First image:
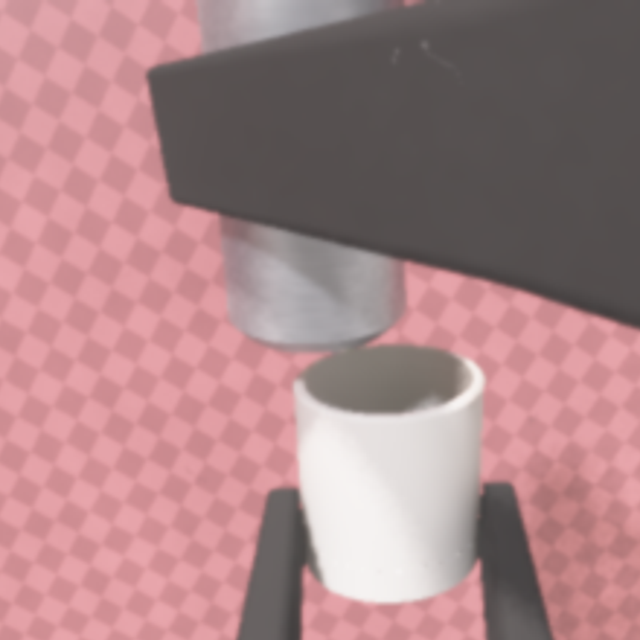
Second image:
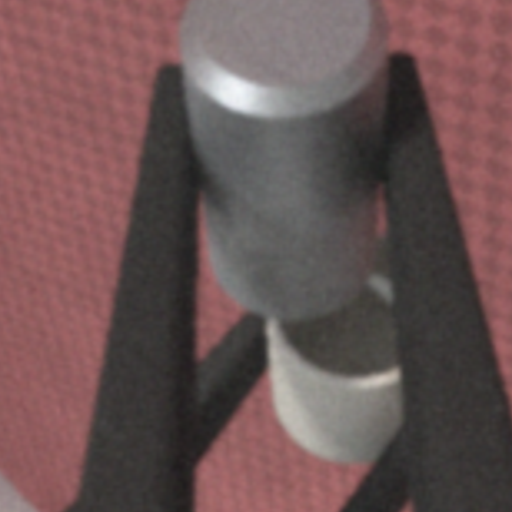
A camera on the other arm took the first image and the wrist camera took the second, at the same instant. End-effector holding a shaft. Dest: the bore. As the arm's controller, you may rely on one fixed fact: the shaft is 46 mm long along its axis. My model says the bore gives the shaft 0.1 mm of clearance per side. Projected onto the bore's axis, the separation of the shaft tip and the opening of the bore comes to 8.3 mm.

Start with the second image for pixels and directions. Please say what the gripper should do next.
Shift the shaft 0.85 cm right and 0.29 cm to the near side. Then slide it straight in.
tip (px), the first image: [318, 325]
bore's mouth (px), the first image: [388, 378]
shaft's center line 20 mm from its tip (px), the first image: [308, 151]
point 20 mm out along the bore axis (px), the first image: [385, 217]
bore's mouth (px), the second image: [356, 304]
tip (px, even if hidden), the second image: [292, 254]
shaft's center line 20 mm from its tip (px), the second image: [289, 167]
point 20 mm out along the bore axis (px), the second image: [360, 224]
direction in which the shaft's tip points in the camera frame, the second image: [0.07, 0.49, 0.87]
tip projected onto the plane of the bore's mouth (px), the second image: [294, 285]
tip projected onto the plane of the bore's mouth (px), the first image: [321, 389]

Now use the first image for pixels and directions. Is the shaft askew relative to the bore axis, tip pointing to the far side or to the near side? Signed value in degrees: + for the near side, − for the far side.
0

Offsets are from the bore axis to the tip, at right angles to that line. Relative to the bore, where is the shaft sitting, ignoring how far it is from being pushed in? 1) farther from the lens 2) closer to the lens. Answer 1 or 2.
2

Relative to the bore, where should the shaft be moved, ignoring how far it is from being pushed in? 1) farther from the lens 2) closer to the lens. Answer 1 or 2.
1

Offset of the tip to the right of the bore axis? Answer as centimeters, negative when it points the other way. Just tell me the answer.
-0.86

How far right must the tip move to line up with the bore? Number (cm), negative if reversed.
0.86
